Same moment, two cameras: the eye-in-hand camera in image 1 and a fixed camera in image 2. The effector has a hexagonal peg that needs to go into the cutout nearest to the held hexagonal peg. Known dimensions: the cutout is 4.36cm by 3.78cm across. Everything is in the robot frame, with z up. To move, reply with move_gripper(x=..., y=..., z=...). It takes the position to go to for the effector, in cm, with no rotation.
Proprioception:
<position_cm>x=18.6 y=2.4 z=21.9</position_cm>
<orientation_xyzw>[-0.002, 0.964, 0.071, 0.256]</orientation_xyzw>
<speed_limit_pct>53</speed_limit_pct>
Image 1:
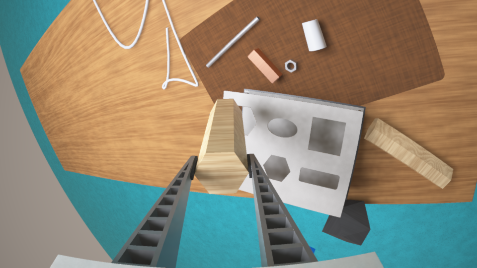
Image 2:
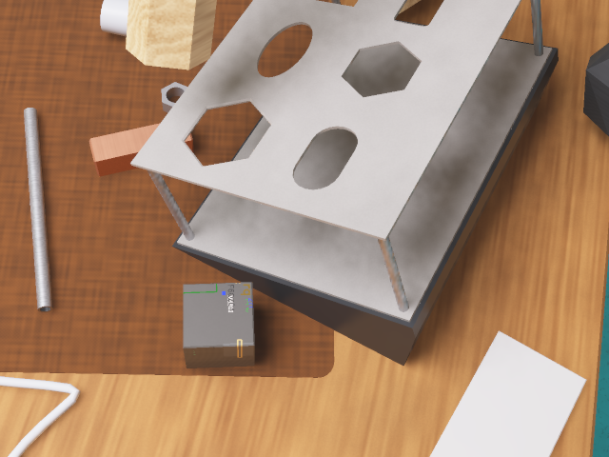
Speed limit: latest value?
53%

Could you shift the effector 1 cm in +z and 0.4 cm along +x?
move_gripper(x=19.0, y=2.4, z=22.9)
